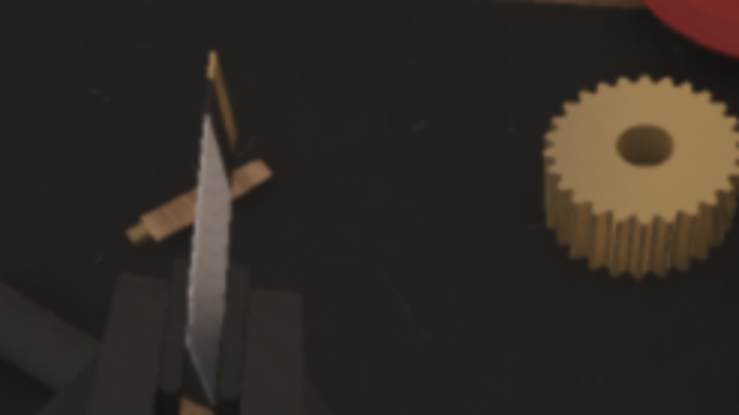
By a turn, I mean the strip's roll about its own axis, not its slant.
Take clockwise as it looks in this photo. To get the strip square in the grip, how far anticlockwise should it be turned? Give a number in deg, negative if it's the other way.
-15
